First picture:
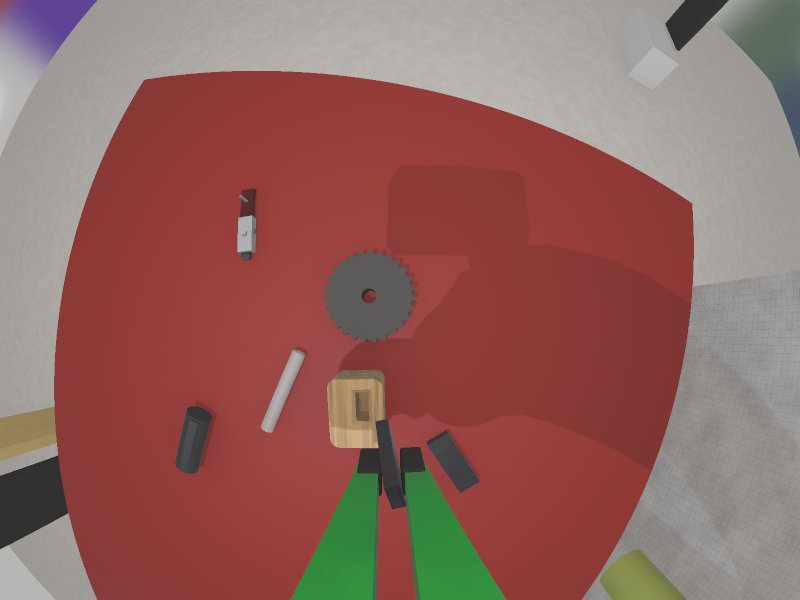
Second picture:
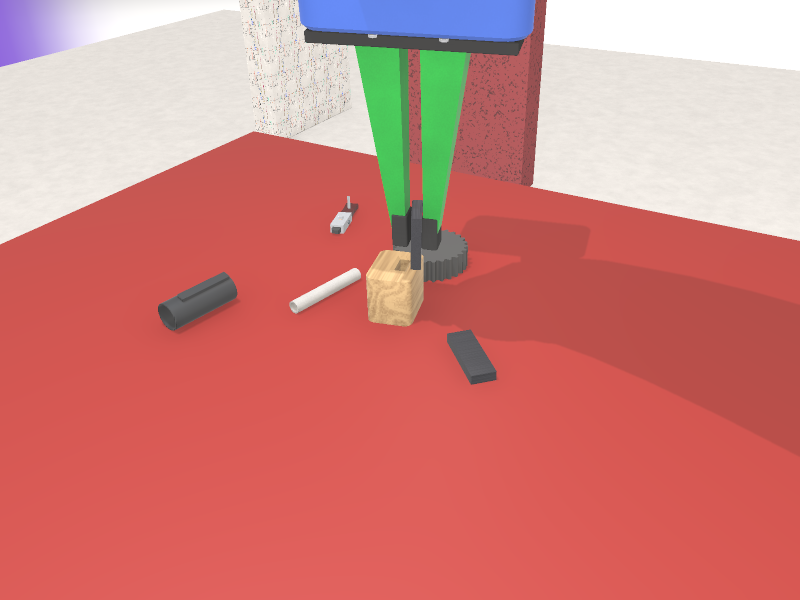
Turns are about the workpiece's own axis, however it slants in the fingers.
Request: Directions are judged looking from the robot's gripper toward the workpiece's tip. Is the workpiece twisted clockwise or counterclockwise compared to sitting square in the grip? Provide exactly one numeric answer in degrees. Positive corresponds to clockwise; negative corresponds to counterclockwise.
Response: -11.1
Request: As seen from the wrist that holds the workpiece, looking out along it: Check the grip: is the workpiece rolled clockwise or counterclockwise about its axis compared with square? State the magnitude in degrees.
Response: 11.1 deg counterclockwise
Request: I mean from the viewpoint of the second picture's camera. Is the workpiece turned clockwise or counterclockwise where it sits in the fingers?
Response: counterclockwise
